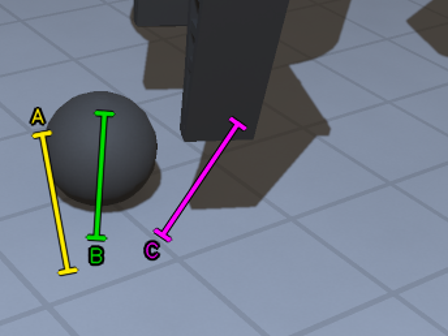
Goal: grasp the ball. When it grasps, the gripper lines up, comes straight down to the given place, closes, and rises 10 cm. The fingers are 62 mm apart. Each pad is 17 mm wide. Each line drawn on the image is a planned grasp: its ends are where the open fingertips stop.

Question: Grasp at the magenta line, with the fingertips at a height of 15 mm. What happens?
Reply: The fingers miss it, and close on air.
